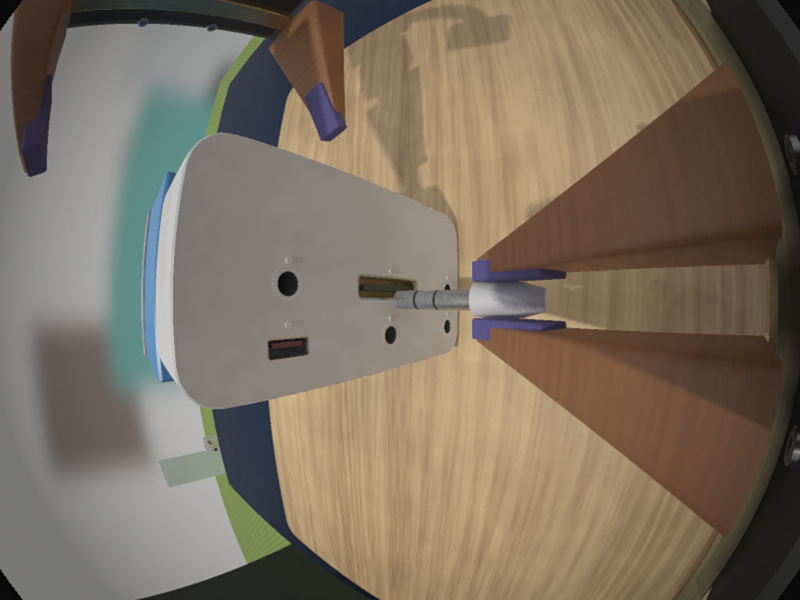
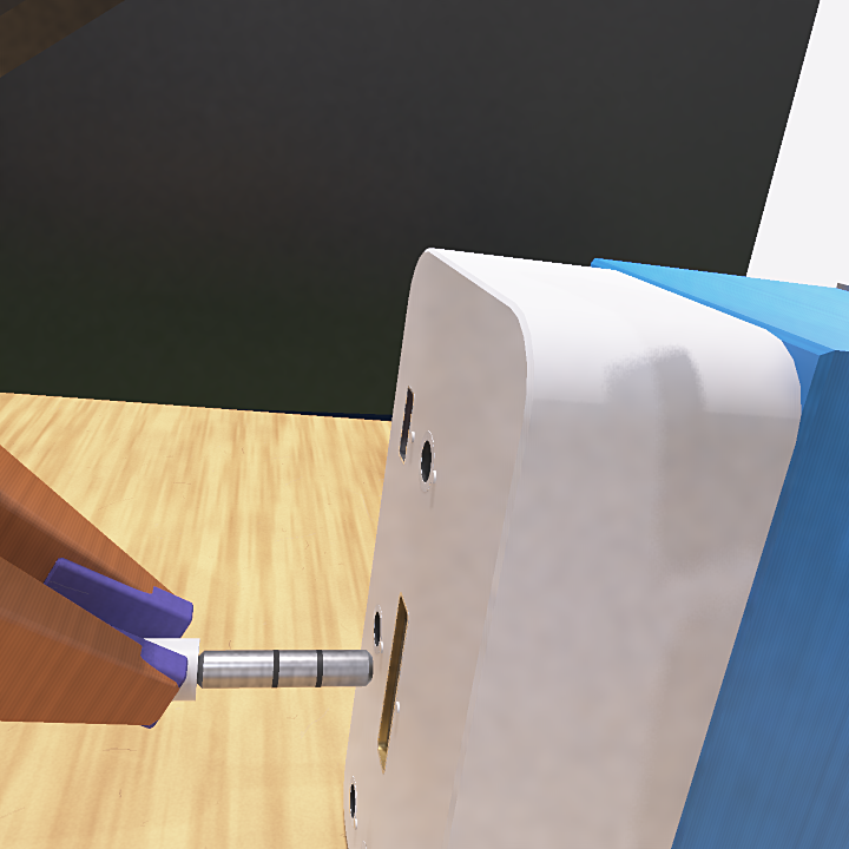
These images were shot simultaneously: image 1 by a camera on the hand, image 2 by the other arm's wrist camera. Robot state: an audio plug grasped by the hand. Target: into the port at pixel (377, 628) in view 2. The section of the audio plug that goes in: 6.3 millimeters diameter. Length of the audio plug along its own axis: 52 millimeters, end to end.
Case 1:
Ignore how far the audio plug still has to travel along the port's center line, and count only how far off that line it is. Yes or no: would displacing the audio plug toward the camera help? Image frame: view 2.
No
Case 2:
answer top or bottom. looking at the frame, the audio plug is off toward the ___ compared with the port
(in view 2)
bottom
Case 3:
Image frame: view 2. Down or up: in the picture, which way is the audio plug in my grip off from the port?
down
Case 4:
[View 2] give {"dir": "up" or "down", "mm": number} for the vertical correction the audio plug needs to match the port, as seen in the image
{"dir": "up", "mm": 7.0}
